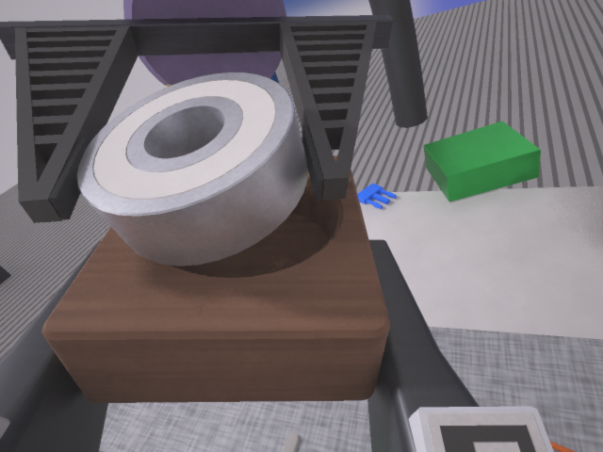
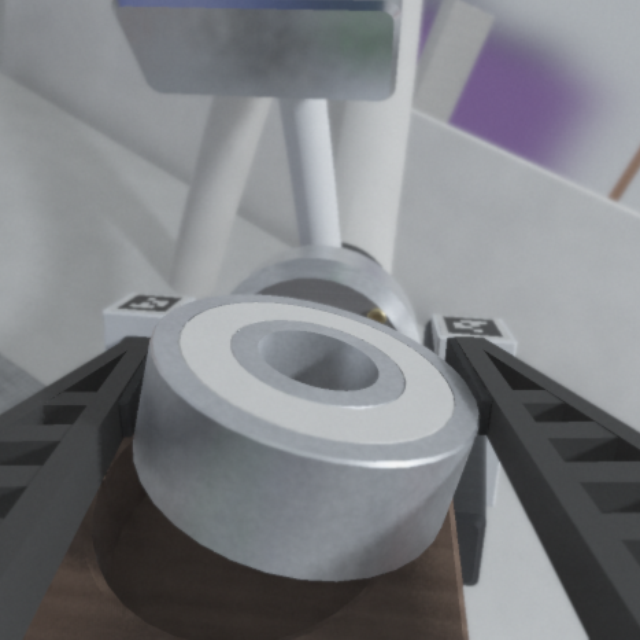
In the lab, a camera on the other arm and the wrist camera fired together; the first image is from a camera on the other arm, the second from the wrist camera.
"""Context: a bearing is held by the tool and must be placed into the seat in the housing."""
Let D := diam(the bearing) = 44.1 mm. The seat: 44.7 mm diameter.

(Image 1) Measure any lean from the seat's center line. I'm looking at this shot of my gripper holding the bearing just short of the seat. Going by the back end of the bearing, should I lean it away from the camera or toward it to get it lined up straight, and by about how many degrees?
Away from the camera, 10°

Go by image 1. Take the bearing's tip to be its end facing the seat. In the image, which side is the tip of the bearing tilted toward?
Right

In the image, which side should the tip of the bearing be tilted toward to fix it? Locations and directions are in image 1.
Left

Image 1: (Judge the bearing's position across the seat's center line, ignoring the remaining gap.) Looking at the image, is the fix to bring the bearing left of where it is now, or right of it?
The fix is to bring it right.

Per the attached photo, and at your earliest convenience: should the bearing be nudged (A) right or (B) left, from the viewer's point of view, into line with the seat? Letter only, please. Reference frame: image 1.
A
